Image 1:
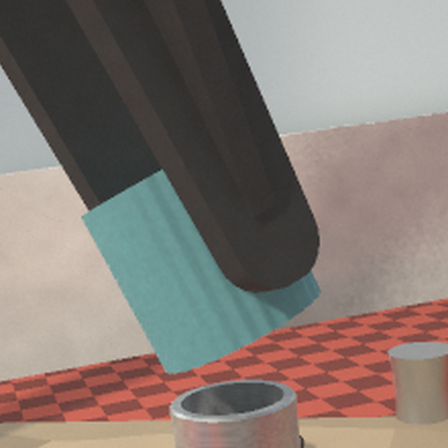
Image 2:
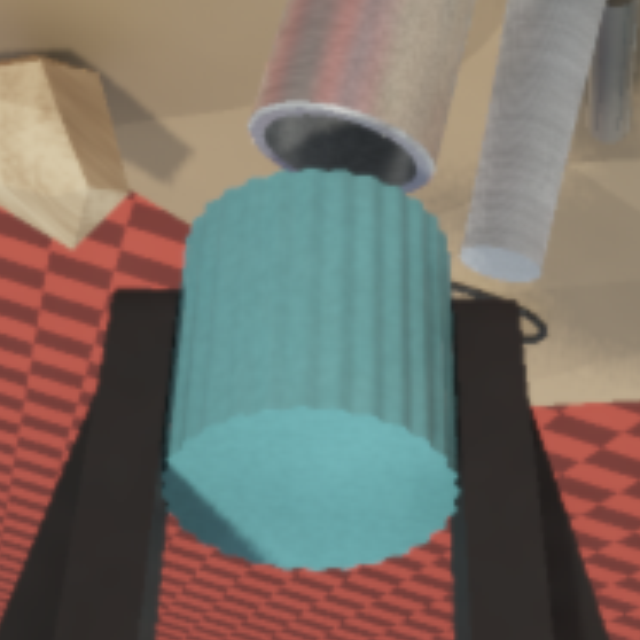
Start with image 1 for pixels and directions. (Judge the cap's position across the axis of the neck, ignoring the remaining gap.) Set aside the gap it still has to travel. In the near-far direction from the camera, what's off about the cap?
It's too far from the camera.

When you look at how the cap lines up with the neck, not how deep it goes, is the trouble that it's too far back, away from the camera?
Yes

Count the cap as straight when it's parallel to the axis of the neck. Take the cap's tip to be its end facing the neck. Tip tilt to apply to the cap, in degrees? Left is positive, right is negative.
+21°

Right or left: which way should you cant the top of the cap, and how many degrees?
Right, 21 degrees

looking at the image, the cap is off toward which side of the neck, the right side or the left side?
the right side

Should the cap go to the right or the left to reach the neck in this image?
The left

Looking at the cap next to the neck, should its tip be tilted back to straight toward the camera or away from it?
Its tip should be tilted back away from the camera.
